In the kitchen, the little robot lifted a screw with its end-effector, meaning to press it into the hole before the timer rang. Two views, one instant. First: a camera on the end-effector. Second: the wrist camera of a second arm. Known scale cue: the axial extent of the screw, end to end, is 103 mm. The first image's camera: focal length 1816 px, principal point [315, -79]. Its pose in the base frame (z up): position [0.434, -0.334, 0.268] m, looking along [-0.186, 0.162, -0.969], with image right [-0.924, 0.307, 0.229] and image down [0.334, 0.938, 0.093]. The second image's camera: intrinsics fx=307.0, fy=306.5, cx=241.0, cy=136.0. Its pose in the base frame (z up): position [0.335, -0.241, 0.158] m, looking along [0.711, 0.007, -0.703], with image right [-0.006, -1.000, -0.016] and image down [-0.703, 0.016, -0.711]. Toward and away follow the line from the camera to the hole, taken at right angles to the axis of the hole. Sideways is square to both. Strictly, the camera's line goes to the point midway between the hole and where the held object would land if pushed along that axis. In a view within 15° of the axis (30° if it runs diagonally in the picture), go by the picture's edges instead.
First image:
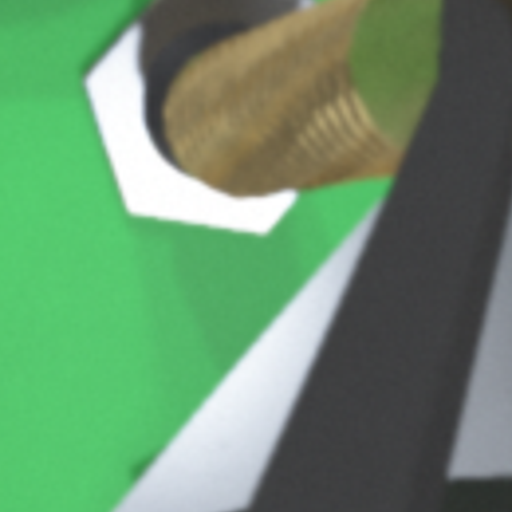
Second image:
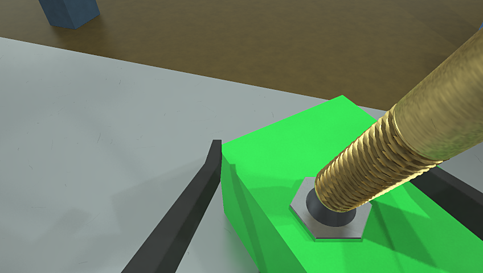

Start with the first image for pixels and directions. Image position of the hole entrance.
[222, 104]

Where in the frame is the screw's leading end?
[239, 121]

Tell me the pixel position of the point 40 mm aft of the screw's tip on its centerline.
[385, 79]

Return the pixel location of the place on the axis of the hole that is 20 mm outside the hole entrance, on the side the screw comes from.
[253, 136]

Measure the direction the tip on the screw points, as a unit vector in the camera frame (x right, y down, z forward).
[-0.41, 0.21, 0.89]

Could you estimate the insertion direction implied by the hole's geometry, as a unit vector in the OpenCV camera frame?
[-0.23, -0.09, 0.97]

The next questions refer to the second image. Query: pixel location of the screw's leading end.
[335, 189]

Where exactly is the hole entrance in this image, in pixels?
[330, 204]

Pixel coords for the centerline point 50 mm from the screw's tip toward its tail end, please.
[421, 130]

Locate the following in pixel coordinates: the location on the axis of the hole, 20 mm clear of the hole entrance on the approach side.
[340, 176]

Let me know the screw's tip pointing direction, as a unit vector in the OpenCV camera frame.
[-0.20, 0.47, 0.86]

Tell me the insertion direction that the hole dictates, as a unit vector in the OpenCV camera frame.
[0.02, 0.71, 0.70]

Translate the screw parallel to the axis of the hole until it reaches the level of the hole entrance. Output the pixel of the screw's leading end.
[330, 204]

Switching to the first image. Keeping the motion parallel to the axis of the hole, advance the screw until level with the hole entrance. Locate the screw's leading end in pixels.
[223, 104]

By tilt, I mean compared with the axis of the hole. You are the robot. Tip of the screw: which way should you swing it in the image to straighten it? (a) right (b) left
a

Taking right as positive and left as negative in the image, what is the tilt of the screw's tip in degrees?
-12°

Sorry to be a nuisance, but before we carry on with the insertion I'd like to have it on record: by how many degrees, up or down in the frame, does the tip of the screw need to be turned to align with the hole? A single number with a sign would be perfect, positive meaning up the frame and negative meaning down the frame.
+17°

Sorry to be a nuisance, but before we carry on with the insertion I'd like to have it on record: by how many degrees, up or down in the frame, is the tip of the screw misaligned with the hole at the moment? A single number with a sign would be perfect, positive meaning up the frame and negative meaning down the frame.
-17°

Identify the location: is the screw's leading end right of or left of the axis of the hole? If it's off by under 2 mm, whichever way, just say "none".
none

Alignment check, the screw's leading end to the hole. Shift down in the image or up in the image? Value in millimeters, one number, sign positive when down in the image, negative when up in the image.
0.0
